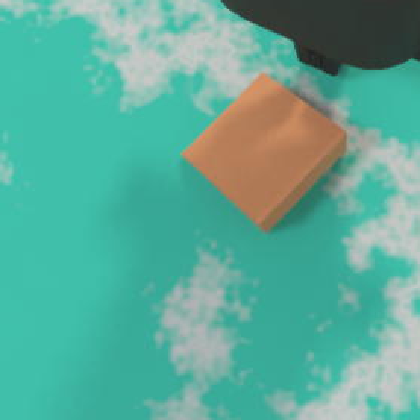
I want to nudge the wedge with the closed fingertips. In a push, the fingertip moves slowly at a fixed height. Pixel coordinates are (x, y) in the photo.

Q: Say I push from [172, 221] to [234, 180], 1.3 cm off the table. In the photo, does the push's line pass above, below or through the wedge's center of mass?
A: Through it

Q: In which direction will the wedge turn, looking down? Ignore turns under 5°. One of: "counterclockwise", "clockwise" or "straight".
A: straight
